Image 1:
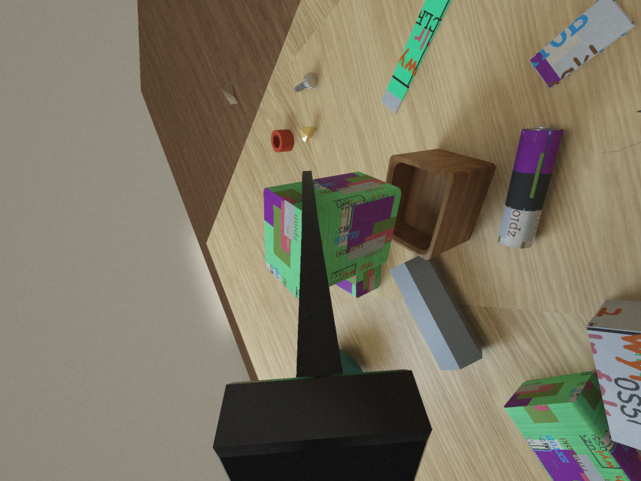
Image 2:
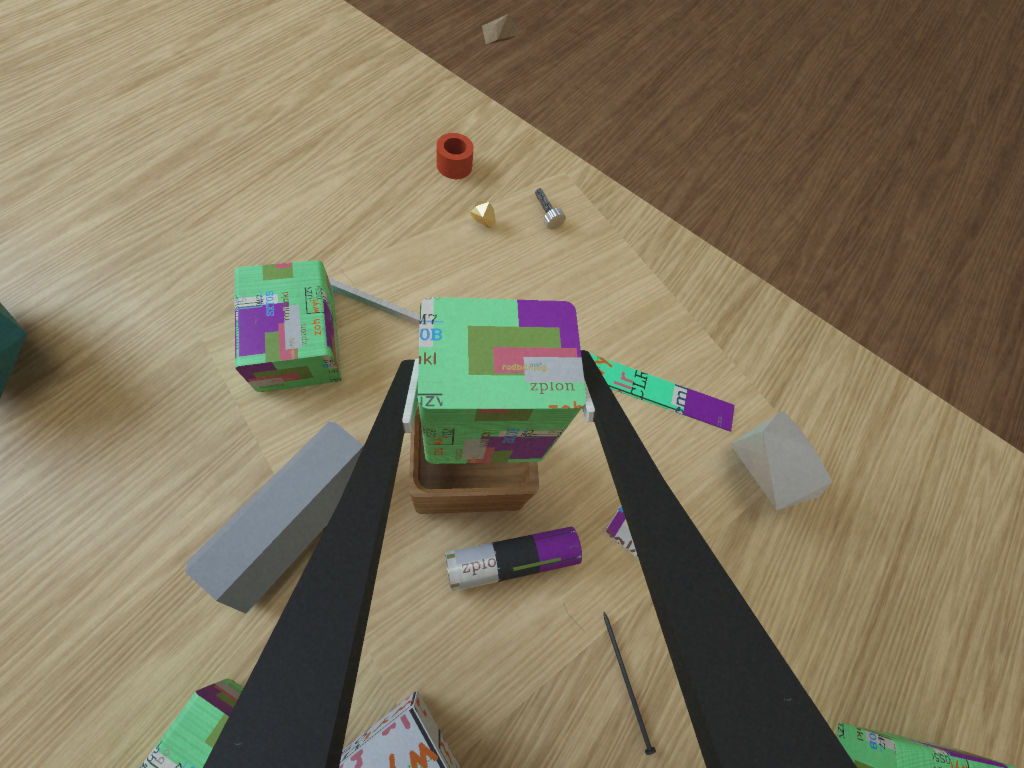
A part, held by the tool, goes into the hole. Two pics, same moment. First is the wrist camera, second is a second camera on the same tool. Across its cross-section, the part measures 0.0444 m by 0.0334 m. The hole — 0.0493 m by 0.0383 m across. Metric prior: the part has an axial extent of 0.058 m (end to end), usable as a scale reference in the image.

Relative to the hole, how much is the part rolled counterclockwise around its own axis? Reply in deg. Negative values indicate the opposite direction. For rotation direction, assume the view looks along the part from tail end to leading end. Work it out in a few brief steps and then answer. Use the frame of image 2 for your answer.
Across its leading end, its midline runs from [425, 420] to [542, 419]
Matched to the hole, that would run from [425, 420] to [542, 419]
So it's rolled about 0°
Answer: 0
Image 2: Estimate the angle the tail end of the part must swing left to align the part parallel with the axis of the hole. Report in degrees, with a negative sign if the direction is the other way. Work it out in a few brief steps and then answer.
Leading end at [484, 419]
50 mm back along its center line: [498, 363]
If it were straight, that would be at [499, 363]
The difference has a component of 0.4 px left
At about 3.49 px/mm, that's 0.4 / 3.49 = 0.1 mm
Its tail end leans asin(0.1 / 50) = 0° that way
Answer: 0
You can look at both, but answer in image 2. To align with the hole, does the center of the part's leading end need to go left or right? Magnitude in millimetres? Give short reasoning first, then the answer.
Leading end at [484, 419], hole at [474, 444]
Gap along the axis ≈ 35.9 mm
Pushed straight in, it lands at [478, 445]
Its miss has a component of 4.0 px right
Scale that way ≈ 2.23 px/mm
Offset = 4.0 / 2.23 = 1.8 mm
Answer: 1.8 mm left
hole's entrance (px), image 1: [409, 207]
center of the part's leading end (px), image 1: [371, 217]
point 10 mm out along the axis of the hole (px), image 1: [399, 210]
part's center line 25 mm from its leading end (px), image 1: [337, 227]
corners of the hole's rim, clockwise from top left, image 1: [393, 160], [447, 178], [425, 254], [380, 229]
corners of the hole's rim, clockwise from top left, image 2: [419, 404], [525, 404], [531, 485], [417, 488]
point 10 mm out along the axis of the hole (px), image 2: [475, 438]
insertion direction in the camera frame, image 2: [-0.13, 0.39, 0.91]
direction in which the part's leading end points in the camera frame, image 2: [-0.13, 0.39, 0.91]
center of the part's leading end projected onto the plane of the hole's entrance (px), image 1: [411, 205]
